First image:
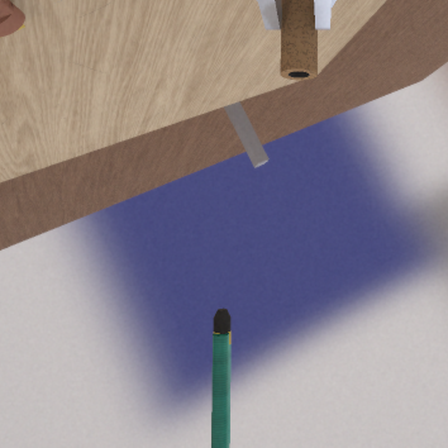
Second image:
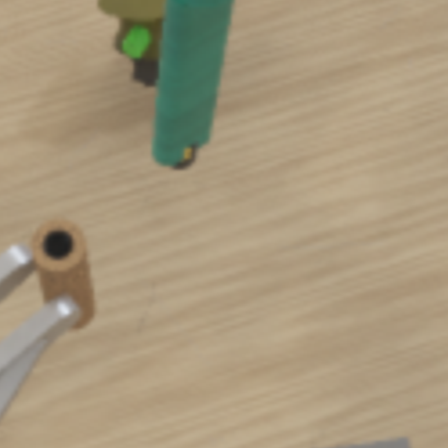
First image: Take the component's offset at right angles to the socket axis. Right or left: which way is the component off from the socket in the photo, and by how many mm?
Left, 18.5 mm
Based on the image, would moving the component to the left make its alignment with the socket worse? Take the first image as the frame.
Yes
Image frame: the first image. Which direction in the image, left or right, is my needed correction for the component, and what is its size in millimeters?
Right, 18.5 mm
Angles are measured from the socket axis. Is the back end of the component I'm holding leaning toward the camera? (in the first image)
No.
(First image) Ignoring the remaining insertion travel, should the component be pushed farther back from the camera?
No.
